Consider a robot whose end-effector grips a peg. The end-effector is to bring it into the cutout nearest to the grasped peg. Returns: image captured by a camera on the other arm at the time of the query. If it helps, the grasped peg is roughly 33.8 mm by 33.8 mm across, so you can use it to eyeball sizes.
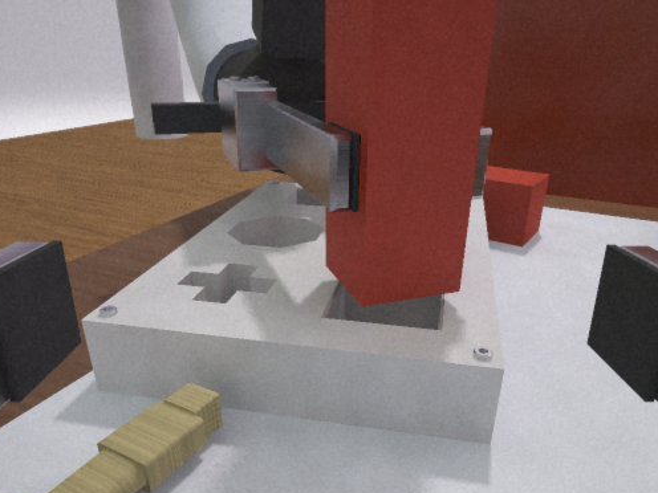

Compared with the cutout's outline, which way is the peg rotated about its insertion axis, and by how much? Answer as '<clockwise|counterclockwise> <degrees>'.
counterclockwise 32

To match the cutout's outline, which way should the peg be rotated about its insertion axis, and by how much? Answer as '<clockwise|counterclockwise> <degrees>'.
clockwise 32

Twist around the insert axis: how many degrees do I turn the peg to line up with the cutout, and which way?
32°, clockwise

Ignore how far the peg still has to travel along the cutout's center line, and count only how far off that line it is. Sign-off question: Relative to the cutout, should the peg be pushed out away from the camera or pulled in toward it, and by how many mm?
In toward the camera, 5.3 mm

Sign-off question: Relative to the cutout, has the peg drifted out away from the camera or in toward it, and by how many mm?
Out away from the camera, 5.3 mm

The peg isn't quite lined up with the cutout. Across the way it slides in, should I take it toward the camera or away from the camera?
toward
